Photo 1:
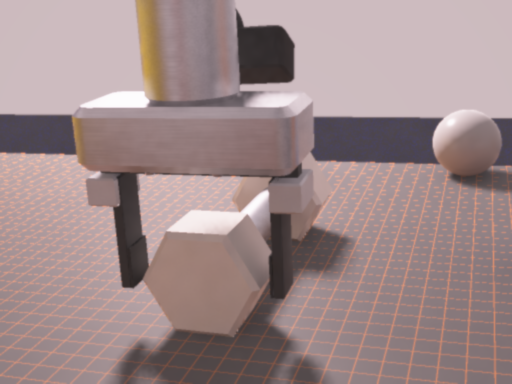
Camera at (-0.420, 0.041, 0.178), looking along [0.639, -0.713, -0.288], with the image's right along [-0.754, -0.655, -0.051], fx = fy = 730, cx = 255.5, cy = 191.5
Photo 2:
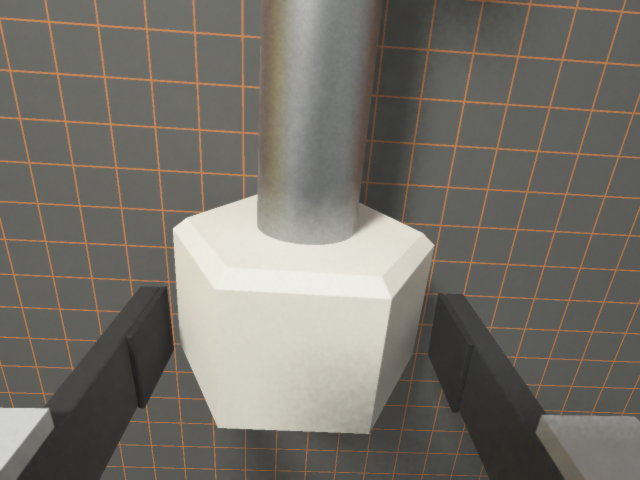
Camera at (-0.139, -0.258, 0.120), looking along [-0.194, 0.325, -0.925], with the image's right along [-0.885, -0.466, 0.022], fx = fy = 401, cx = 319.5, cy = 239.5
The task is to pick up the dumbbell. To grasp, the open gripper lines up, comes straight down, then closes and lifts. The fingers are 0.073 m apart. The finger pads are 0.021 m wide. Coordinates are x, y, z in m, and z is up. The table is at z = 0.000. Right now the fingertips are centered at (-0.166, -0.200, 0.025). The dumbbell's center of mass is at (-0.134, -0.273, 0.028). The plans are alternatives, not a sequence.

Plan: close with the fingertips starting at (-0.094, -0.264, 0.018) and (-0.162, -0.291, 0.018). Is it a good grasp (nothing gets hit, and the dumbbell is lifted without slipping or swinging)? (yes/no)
yes

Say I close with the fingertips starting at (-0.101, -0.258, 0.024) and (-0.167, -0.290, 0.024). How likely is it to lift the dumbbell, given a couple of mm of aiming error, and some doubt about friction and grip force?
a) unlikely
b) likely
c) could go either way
c

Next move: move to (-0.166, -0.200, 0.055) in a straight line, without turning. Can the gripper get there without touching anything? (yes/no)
yes

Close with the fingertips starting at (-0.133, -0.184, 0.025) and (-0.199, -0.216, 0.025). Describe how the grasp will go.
It swings in the fingers, since they grip too far from its center of mass.

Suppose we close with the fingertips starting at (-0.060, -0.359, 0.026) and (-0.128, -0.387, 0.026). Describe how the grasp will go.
The fingers miss it, and close on air.

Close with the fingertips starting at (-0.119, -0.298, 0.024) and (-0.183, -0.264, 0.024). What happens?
A finger hits the dumbbell on the way in.

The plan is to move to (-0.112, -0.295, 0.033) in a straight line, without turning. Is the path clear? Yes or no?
Yes

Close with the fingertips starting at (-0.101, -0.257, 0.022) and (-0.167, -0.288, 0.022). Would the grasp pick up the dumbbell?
Yes

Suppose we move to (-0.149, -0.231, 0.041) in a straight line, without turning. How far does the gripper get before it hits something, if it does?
All the way

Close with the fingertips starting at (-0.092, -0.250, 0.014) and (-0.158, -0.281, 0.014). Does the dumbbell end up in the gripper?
Yes.
